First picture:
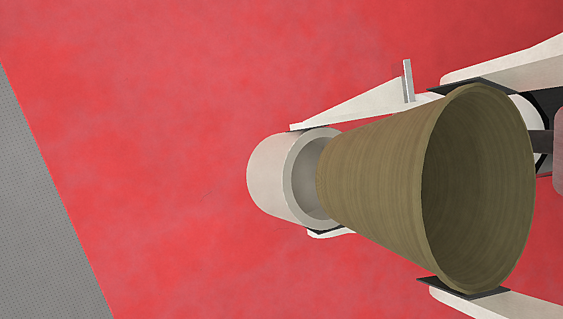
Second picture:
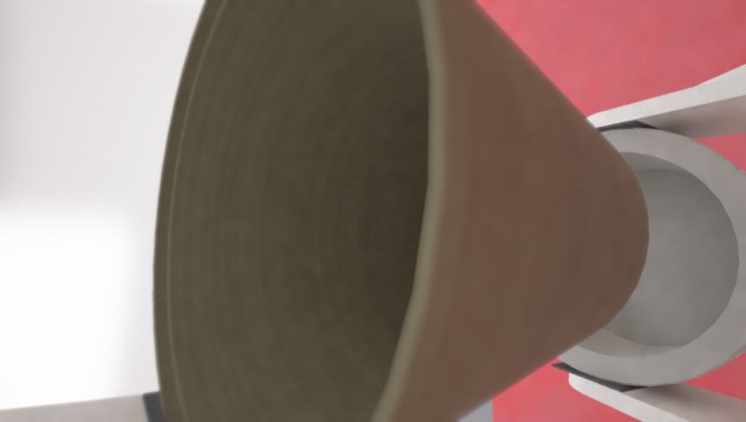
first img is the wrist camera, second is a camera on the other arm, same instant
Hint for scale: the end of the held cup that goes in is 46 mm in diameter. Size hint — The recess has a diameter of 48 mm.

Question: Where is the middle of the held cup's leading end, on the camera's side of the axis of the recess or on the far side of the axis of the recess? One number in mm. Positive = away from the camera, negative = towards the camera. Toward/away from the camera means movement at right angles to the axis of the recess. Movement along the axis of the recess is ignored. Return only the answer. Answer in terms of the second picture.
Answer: 5.3
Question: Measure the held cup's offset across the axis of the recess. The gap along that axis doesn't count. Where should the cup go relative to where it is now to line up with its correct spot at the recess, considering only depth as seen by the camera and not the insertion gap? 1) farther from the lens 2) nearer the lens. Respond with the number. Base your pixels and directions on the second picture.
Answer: 2
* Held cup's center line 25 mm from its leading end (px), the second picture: [437, 220]
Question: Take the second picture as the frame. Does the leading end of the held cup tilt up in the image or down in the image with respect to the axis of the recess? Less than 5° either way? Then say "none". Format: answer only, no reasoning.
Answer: none
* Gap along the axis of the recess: 28.5 mm
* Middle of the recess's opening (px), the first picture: [326, 178]
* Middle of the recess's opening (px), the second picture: [606, 251]
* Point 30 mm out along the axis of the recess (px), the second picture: [539, 246]
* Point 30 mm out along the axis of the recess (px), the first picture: [364, 181]
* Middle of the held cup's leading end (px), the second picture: [520, 231]
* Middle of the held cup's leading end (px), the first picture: [353, 178]
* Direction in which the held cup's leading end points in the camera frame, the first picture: [-0.49, 0.00, 0.87]
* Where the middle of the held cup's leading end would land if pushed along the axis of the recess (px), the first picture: [318, 175]
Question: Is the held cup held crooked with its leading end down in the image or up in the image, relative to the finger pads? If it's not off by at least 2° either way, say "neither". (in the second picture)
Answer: neither
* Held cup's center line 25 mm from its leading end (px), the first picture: [395, 181]
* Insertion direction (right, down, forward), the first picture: [-0.49, 0.00, 0.87]
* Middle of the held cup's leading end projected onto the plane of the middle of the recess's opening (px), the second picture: [584, 238]
